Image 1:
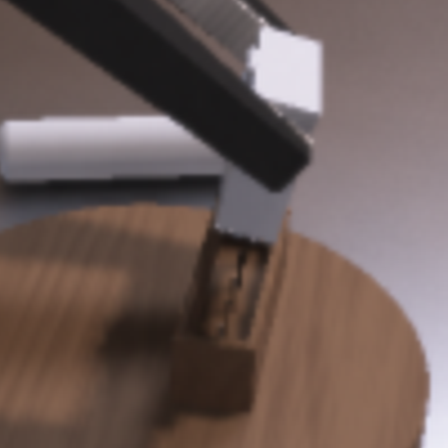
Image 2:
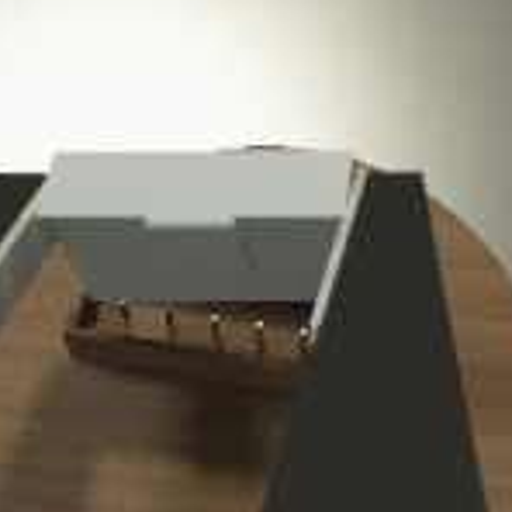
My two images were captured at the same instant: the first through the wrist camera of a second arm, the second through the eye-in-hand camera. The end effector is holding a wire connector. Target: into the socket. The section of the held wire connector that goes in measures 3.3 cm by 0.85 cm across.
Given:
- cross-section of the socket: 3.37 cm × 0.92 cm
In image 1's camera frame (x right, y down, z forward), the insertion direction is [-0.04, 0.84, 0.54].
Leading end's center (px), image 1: (249, 194)
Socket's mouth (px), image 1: (234, 268)
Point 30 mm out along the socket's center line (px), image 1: (244, 92)
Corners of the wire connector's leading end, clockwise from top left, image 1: (226, 149), (280, 164), (274, 246), (213, 228)
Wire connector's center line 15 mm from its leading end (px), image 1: (279, 98)
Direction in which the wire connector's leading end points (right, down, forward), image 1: [-0.28, 0.90, 0.34]
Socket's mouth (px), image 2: (214, 313)
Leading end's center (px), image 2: (232, 271)
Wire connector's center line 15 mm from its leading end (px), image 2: (205, 205)
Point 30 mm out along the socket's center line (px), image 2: (211, 242)
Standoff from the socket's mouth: 14.6 mm
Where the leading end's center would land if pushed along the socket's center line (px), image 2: (231, 304)
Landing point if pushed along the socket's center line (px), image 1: (244, 277)
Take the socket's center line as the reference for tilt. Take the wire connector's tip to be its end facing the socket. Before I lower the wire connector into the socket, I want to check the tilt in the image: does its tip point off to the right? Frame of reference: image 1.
No
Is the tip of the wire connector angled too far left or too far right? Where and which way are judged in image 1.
Too far left
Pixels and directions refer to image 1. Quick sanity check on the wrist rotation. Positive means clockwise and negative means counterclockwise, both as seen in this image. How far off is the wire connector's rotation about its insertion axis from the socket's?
-4°
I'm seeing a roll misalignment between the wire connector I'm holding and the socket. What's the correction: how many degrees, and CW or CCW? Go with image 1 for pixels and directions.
4° CW
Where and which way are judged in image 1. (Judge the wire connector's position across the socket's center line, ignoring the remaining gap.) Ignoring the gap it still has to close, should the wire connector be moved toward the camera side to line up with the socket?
No
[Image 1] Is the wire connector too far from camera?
No
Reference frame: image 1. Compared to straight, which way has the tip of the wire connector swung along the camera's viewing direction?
Toward the camera
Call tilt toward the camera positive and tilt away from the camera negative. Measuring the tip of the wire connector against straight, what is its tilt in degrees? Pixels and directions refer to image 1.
+13°
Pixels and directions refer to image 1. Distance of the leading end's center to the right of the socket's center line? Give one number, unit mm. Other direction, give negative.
1.4
